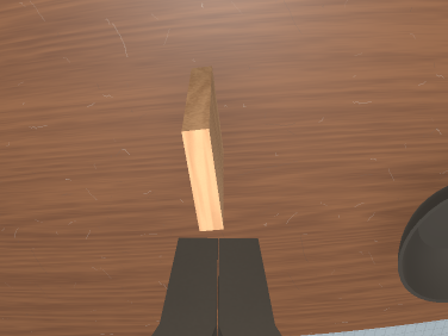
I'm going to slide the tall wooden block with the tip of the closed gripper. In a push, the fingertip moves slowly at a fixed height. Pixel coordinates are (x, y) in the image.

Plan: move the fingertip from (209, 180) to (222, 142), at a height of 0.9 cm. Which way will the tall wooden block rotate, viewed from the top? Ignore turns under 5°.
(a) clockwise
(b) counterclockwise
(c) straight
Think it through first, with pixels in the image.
In the image, it goes mostly up.
The center of mass is at (206, 142). Projected to the push's height, it's at (207, 117).
The push's line passes right of the center of mass.
Pushing up, right of the center of mass, turns it counterclockwise.
Answer: b
